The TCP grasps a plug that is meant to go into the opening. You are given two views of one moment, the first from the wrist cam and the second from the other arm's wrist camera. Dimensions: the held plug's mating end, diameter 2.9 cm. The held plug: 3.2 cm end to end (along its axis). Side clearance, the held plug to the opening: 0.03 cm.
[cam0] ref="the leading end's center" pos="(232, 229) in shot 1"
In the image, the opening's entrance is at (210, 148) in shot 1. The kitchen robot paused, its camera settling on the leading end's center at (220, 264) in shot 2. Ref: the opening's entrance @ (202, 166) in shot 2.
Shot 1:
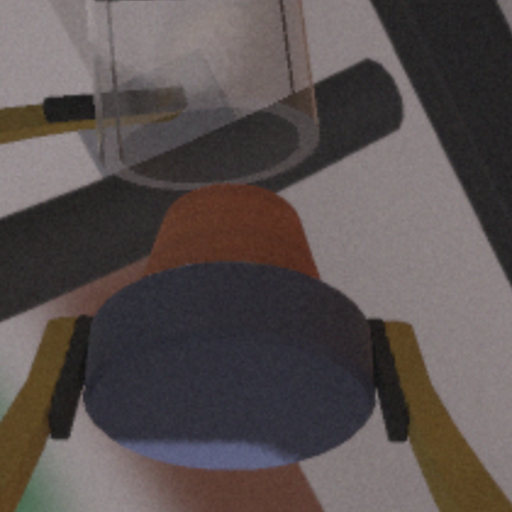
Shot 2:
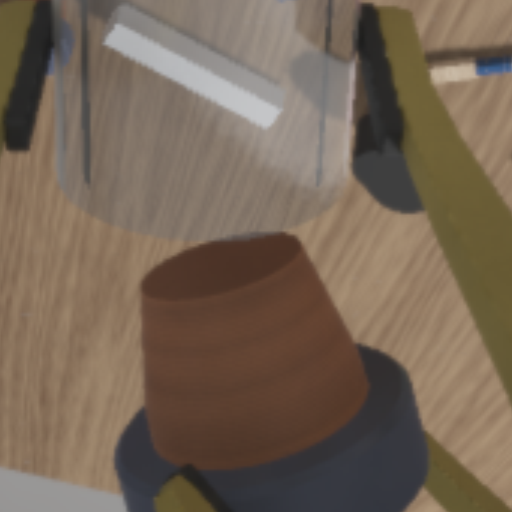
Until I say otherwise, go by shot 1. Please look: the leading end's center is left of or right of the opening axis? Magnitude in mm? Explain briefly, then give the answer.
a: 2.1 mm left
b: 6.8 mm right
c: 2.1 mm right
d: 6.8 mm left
Leading end at (232, 229), opening at (210, 148)
Gap along the axis ≈ 14.7 mm
Pushed straight in, it lands at (222, 142)
Its miss has a component of 13.2 px right
Scale that way ≈ 6.18 px/mm
Offset = 13.2 / 6.18 = 2.1 mm
=> c

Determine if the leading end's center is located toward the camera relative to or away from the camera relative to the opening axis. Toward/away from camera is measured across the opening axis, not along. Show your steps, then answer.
Shot 1: leading end at (232, 229), opening at (210, 148)
Shot 2: leading end at (220, 264), opening at (202, 166)
Let g be the gap along the axis, d the offset away from shot 1's camera, and s the offset to the right in shot 1
s ≈ 2.1 mm
In shot 1 it looks 12.7 mm out along the axis: 0.92 g + 0.4 d = 12.7
In shot 2 it looks 2.7 mm across the axis (right is positive): -0.93 d + 0.37 s = 2.7
Solving: g = 14.7 mm, d = -2.1 mm
=> Toward

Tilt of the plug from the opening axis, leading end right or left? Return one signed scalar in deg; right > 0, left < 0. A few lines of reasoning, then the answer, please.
Leading end at (232, 229)
30 mm back along its center line: (230, 397)
If it were straight, that would be at (253, 418)
The difference has a component of 20.1 px left
At about 6.89 px/mm, that's 20.1 / 6.89 = 2.9 mm
Its rear end leans asin(2.9 / 30) = 6° that way, so its leading end points right
=> 6

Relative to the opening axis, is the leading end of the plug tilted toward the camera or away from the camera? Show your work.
If it were straight, the plug would be seen about 72° from end-on
It's seen about 52° from end-on
Its rear end leans 72 - 52 = 20° toward the camera, so its leading end points away from the camera
=> Away

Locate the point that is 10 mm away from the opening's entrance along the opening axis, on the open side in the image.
(216, 206)

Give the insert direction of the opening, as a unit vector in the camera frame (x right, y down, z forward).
[-0.11, -0.97, 0.22]

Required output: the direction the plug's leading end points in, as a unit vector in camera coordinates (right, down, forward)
[-0.01, -0.84, 0.54]

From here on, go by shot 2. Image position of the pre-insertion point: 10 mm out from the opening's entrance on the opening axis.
(200, 236)

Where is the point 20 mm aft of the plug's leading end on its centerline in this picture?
(259, 404)

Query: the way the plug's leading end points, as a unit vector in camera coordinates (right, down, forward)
[-0.25, -0.96, -0.13]

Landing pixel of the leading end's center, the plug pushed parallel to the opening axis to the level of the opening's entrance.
(224, 162)
